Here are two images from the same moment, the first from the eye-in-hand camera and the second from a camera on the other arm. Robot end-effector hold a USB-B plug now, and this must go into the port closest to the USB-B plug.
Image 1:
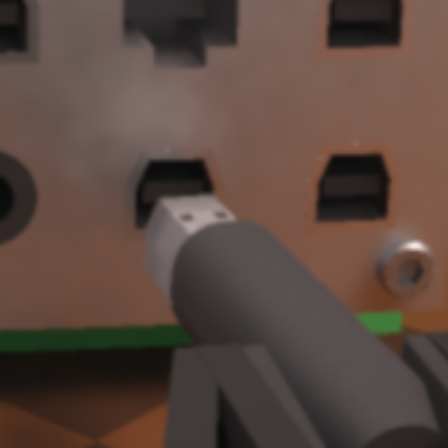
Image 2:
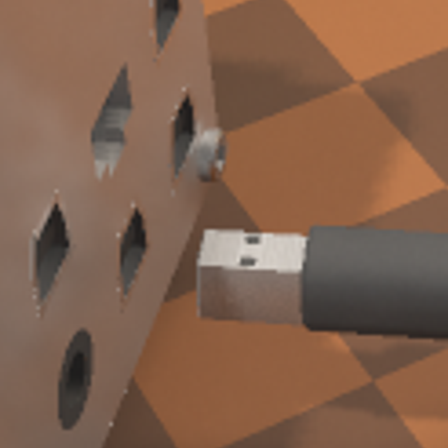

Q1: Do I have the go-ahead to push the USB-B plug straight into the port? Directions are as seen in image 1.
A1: Not yet. Tilt the USB-B plug's rear end 7° left, pivoting on its tip. Shift the USB-B plug 0.8 mm right and 1.0 mm up in the image. Then slide it straight in.

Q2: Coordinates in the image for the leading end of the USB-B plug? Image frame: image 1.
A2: (183, 230)

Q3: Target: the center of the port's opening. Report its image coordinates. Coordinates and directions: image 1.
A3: (174, 194)

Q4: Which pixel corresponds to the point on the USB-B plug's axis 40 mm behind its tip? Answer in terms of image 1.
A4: (346, 416)

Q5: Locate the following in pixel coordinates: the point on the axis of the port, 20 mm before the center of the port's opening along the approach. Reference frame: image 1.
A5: (217, 262)

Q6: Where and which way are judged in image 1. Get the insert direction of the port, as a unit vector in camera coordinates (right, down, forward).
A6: [-0.05, -0.22, 0.97]

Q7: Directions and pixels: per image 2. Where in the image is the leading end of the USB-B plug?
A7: (202, 270)

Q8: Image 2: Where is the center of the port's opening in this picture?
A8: (132, 249)

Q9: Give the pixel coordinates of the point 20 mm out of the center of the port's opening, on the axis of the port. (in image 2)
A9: (302, 272)

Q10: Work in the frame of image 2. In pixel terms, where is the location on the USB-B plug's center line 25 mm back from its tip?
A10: (423, 285)

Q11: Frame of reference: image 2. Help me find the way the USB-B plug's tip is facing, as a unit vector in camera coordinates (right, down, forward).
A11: [-0.99, -0.05, 0.13]

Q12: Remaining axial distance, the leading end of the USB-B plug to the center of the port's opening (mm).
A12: 8.4 mm

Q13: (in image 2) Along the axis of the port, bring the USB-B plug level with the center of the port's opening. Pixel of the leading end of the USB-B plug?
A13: (131, 260)

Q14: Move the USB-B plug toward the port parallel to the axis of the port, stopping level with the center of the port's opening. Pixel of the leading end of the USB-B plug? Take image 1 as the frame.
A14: (167, 203)

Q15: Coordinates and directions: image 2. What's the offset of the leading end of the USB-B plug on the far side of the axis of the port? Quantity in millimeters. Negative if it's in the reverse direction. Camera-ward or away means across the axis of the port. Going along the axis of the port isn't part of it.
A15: 0.2
